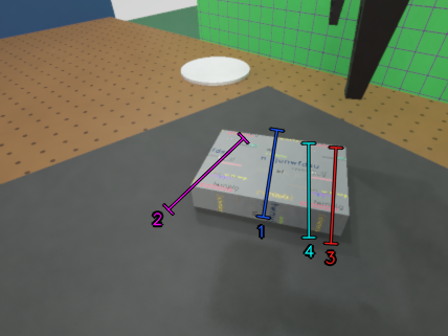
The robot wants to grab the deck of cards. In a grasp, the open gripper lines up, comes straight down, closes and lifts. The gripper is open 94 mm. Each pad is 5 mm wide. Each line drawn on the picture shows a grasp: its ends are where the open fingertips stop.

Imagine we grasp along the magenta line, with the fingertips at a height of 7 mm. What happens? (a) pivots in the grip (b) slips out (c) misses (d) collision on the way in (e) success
b
